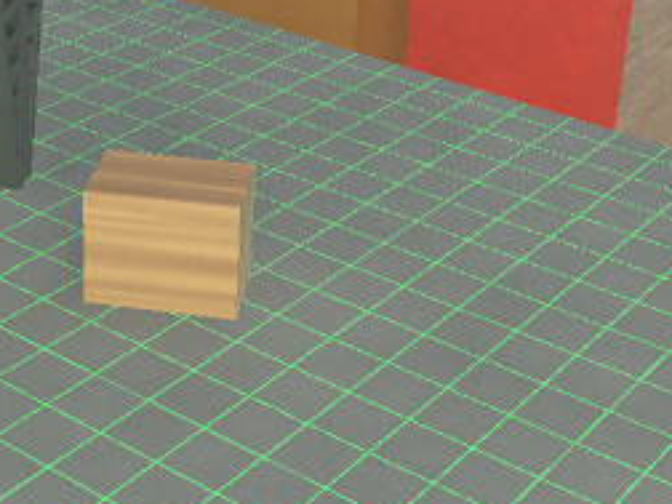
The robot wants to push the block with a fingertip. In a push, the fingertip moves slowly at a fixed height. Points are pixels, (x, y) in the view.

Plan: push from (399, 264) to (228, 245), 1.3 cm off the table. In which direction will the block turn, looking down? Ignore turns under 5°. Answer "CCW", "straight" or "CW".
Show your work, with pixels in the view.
In the view, it goes mostly left.
The center of mass is at (170, 233). Projected to the push's height, it's at (170, 239).
The push's line passes through the center of mass.
Pushing left, through the center of mass, slides it with almost no turn.
Answer: straight
